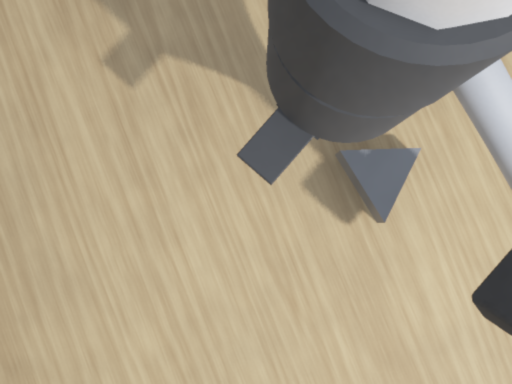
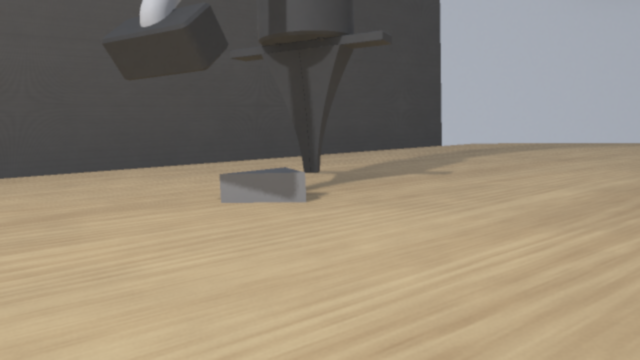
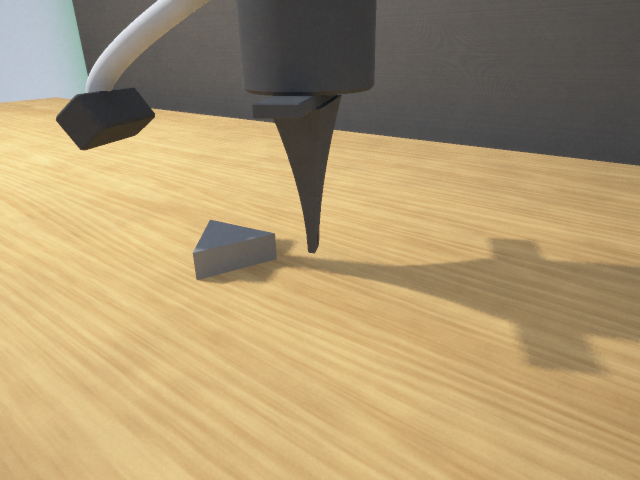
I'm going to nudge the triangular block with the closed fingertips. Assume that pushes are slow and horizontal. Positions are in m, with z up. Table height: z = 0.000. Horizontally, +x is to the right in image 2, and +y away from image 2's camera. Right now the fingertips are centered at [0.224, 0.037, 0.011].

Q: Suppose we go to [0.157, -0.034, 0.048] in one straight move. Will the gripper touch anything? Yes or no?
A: No
